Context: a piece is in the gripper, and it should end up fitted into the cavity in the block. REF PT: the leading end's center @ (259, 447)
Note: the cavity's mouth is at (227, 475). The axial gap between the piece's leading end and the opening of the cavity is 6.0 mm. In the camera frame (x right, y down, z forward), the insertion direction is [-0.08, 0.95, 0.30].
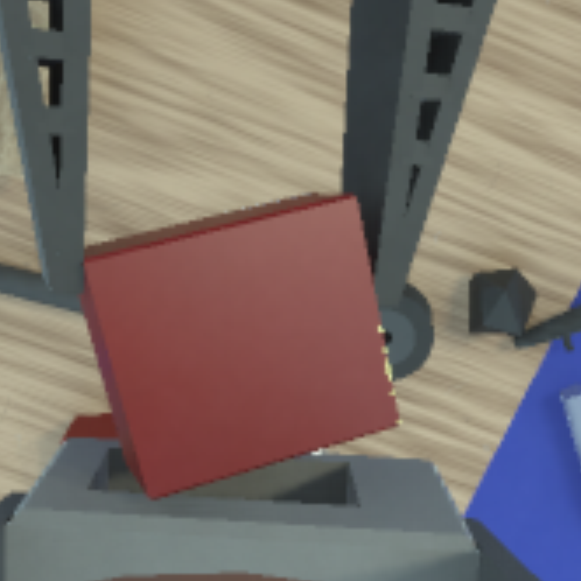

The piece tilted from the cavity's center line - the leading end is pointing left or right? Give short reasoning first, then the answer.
Leading end at (259, 447)
30 mm back along its center line: (213, 255)
If it were straight, that would be at (272, 251)
The difference has a component of 58.1 px left
At about 6.84 px/mm, that's 58.1 / 6.84 = 8.5 mm
Its back end leans asin(8.5 / 30) = 16° that way, so its leading end points right
Answer: Right
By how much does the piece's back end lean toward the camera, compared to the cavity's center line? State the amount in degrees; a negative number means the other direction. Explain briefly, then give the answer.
If it were straight, the piece would be seen about 75° from end-on
It's seen about 74° from end-on
Its back end leans 75 - 74 = 1° toward the camera, so its leading end points away from the camera
Answer: 1
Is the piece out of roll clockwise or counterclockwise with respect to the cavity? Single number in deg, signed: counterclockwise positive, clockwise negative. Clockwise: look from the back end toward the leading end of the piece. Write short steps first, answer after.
Across its leading end, its midline runs from (141, 482) to (371, 414)
Matched to the cavity, that would run from (140, 472) to (379, 421)
So it's rolled about 16° counterclockwise
Answer: 16
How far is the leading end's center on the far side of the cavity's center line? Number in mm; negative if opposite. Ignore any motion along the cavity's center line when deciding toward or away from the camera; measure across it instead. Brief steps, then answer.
Leading end at (259, 447), cavity at (227, 475)
Gap along the axis ≈ 6.0 mm
Pushed straight in, it lands at (257, 484)
Its miss has a component of 6.8 px toward the camera
Scale that way ≈ 1.86 px/mm
Offset = 6.8 / 1.86 = 3.7 mm
Answer: -3.7
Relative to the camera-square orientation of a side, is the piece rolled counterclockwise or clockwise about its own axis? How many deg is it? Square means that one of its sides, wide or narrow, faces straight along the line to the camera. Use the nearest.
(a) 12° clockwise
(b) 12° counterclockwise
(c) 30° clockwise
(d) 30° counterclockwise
b
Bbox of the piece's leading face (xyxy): [131, 402, 395, 500]
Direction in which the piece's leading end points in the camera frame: [0.20, 0.92, 0.32]
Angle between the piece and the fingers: 17°
